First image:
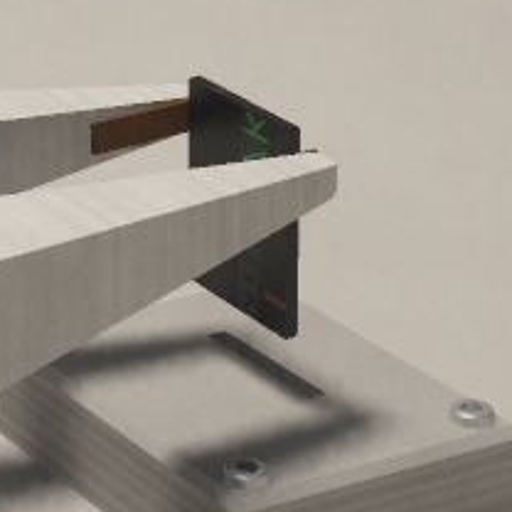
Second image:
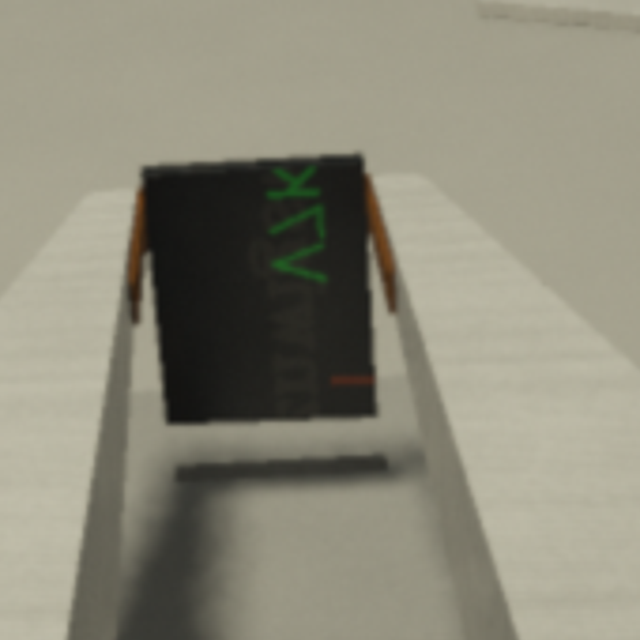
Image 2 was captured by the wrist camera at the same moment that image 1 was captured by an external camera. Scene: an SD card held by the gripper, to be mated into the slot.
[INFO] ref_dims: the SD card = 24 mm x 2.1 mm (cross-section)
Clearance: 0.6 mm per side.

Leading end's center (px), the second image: [270, 417]
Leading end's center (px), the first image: [241, 307]
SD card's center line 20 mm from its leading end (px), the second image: [258, 261]
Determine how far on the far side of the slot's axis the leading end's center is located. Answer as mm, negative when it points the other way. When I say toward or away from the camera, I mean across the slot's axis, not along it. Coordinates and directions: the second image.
-4
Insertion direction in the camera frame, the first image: [0.01, 0.95, 0.32]
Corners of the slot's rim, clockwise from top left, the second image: [174, 465], [385, 453], [389, 471], [174, 482]
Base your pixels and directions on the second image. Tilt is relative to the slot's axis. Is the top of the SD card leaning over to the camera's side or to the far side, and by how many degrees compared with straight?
To the camera's side, 3 degrees.
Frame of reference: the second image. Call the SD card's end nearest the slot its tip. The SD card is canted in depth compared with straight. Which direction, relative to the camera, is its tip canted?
Away from the camera
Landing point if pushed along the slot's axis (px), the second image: [278, 491]
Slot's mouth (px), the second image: [280, 468]
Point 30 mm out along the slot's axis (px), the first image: [273, 171]
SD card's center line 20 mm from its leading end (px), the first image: [242, 180]
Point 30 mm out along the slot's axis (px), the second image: [256, 237]
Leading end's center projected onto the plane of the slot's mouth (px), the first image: [239, 368]
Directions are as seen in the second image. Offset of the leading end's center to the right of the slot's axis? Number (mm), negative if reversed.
-1
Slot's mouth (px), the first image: [265, 363]
